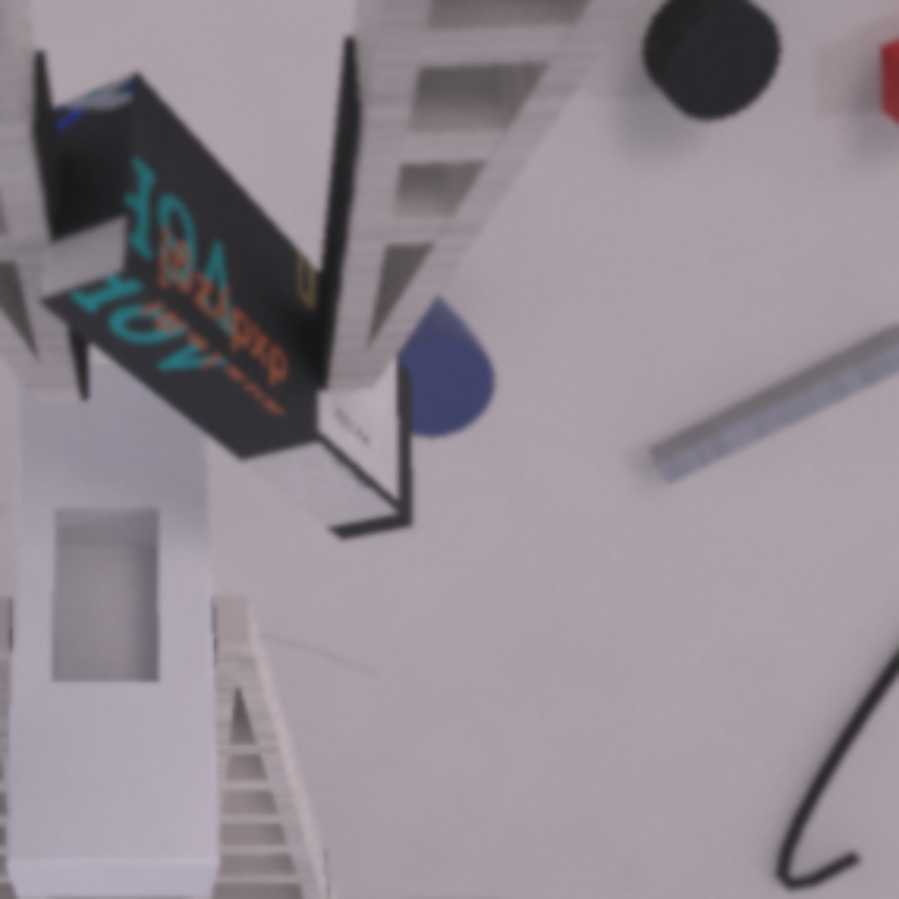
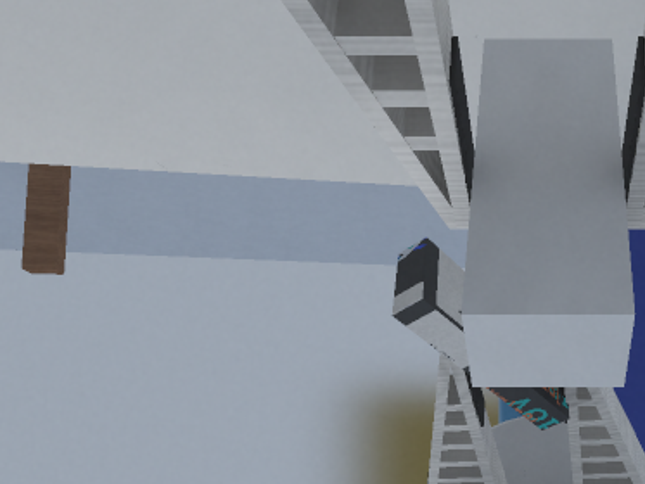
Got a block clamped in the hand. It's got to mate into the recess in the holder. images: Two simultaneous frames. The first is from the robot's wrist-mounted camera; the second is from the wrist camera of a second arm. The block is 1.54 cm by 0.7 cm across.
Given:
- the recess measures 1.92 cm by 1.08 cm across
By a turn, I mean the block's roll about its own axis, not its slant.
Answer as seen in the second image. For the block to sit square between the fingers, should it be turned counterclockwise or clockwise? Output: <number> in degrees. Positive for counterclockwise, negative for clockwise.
-4

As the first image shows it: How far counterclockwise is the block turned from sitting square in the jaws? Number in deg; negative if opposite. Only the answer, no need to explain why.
-4

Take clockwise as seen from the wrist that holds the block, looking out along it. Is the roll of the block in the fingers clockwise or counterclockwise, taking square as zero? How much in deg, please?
Clockwise, 4°
